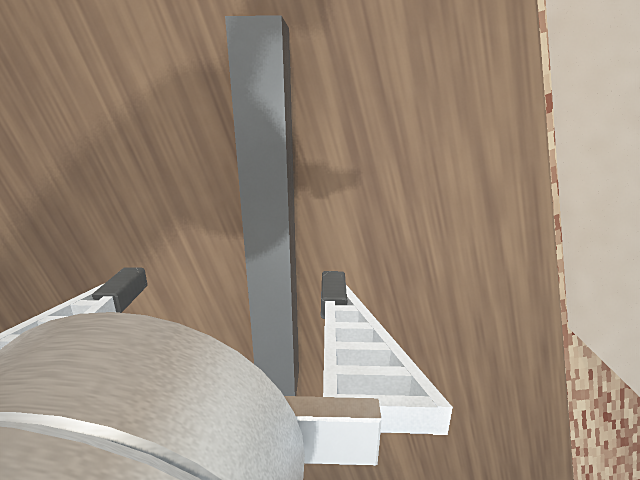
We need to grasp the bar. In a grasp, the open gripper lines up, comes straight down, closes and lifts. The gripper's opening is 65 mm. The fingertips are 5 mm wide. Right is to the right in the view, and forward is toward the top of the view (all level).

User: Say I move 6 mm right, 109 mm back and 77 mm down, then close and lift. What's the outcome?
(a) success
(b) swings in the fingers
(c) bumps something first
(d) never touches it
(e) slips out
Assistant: a

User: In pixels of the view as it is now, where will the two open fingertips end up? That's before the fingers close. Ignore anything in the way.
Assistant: (236, 369) and (333, 371)
